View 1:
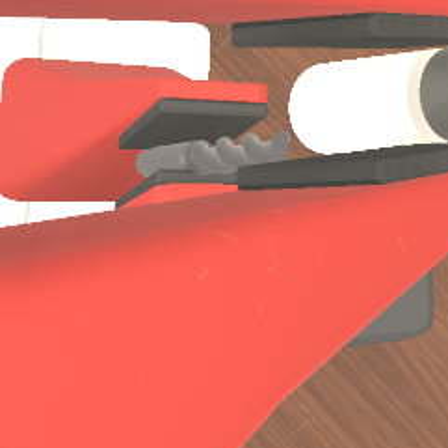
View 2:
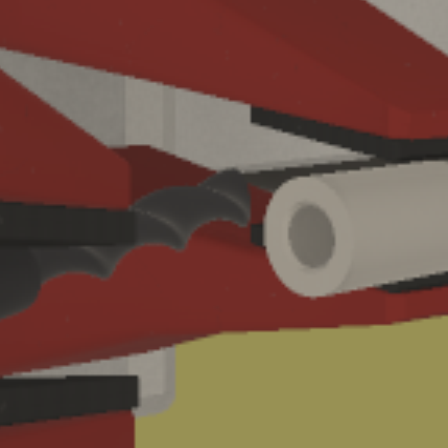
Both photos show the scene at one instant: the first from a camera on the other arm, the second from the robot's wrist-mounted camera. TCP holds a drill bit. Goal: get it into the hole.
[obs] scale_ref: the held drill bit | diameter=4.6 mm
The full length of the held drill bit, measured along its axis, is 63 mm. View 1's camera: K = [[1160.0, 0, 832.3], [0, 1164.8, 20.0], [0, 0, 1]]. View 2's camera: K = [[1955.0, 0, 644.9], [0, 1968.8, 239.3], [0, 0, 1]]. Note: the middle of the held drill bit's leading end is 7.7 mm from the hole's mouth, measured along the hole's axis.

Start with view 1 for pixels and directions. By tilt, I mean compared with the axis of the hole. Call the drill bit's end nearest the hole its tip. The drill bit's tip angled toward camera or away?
toward
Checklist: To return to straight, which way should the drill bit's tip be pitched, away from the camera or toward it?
The tip should be pitched 22° away from the camera.
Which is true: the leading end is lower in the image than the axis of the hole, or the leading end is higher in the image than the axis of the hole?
lower
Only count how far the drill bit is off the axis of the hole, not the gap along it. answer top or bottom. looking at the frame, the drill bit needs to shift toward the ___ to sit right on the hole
top
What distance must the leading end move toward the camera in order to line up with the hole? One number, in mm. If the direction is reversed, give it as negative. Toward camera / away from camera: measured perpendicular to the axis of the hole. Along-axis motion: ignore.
-0.4
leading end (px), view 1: (279, 149)
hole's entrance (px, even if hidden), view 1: (327, 108)
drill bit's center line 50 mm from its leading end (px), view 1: (172, 160)
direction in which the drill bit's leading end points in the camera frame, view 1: [0.66, -0.11, -0.74]
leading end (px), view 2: (237, 197)
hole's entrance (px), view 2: (308, 237)
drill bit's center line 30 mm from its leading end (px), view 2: (47, 262)
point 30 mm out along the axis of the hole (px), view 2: (1, 286)
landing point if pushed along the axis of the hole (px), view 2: (306, 188)
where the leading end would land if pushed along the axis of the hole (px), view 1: (327, 145)
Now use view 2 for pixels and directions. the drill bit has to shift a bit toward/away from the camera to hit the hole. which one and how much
away, 0.7 mm
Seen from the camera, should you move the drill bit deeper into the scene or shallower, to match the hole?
Deeper
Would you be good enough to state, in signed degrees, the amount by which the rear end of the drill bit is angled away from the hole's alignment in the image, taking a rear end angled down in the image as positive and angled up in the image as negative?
+5°
